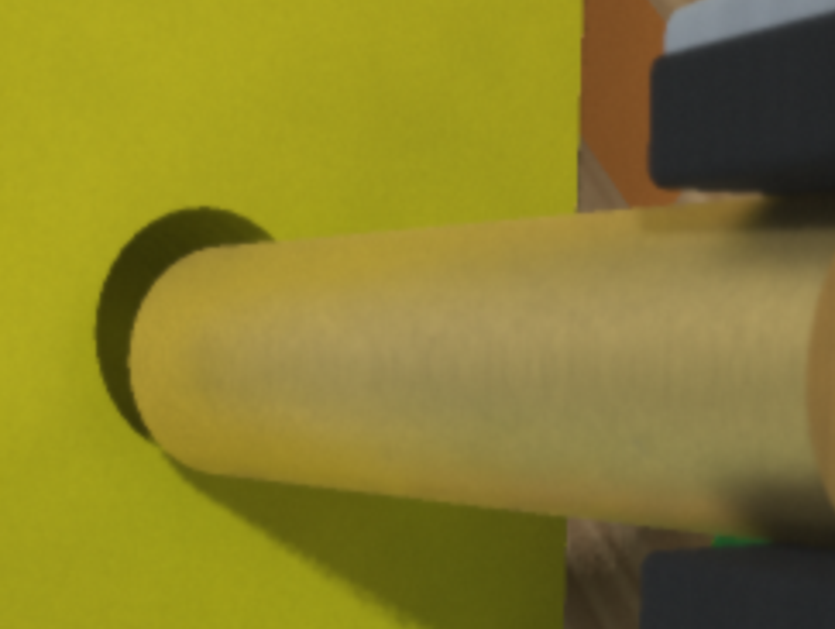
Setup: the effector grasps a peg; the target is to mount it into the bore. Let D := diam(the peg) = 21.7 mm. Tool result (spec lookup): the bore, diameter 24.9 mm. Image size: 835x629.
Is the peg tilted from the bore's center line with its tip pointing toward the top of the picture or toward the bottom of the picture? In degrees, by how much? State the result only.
0°

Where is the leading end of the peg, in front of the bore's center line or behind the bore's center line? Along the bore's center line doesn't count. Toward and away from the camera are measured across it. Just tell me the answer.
in front

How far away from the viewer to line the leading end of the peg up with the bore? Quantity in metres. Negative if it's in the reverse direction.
0.0014

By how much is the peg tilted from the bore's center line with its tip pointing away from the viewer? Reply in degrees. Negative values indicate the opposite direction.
-2

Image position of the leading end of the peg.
x=227, y=361

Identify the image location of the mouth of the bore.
x=207, y=334

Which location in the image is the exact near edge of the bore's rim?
x=95, y=333

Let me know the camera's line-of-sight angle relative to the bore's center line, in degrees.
31°

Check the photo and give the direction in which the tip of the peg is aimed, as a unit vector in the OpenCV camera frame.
[-0.56, -0.09, 0.83]

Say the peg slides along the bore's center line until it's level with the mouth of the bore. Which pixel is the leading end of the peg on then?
x=195, y=360
